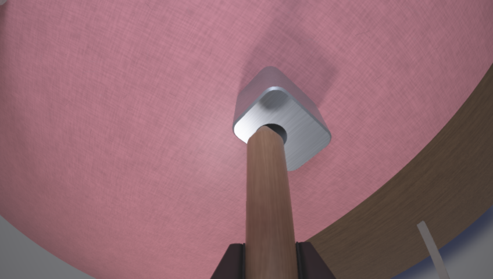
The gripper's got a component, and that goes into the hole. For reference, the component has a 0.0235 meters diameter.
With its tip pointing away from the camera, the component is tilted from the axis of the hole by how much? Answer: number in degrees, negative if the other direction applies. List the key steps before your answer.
Tip at (264, 129)
50 mm back along its center line: (268, 192)
If it were straight, that would be at (267, 182)
The difference has a component of 11.9 px farther from the camera
At about 1.29 px/mm, that's 11.9 / 1.29 = 9.2 mm
Its tail end leans asin(9.2 / 50) = 11° that way, so its tip points closer to the camera
Answer: -11
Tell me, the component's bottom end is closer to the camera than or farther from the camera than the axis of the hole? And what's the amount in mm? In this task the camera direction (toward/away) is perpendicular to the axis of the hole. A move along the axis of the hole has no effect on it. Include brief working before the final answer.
Tip at (264, 129), hole at (270, 137)
Gap along the axis ≈ 13.9 mm
Pushed straight in, it lands at (263, 119)
Its miss has a component of 19.0 px closer to the camera
Scale that way ≈ 1.11 px/mm
Offset = 19.0 / 1.11 = 17.1 mm
Answer: closer, 17.1 mm
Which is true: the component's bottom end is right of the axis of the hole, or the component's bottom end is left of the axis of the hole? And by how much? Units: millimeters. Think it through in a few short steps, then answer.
Tip at (264, 129), hole at (270, 137)
Gap along the axis ≈ 13.9 mm
Pushed straight in, it lands at (263, 119)
Its miss has a component of 5.4 px left
Scale that way ≈ 1.31 px/mm
Offset = 5.4 / 1.31 = 4.1 mm
Answer: left, 4.1 mm
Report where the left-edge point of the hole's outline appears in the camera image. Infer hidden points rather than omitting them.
(254, 139)
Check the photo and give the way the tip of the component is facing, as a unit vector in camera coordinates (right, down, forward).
[0.01, -0.71, 0.70]
